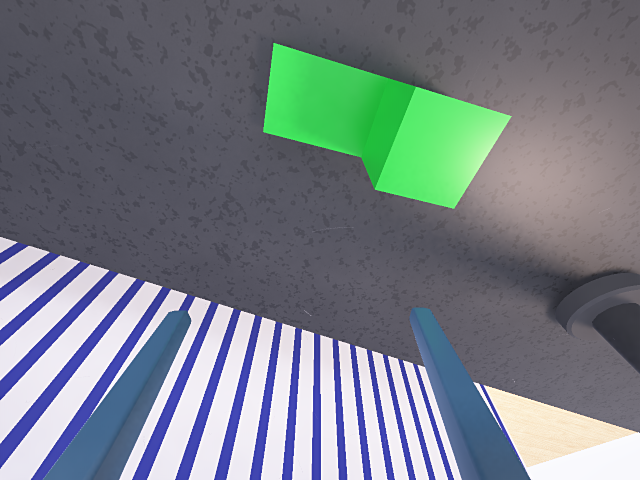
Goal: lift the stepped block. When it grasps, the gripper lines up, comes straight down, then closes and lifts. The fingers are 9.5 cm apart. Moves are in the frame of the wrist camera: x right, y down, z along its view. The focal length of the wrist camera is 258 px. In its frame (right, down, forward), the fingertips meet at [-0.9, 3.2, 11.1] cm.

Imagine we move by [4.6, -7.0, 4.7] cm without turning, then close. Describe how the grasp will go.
It slips out as the fingers close.

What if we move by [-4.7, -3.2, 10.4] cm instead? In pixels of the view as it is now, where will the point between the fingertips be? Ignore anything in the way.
[253, 239]

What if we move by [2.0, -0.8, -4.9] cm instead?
[367, 339]

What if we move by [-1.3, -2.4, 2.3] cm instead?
[278, 254]

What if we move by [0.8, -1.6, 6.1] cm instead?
[319, 263]

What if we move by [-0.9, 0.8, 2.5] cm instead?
[285, 316]

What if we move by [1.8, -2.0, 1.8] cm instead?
[338, 263]

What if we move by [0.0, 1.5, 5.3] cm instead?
[306, 314]

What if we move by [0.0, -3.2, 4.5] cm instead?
[305, 239]
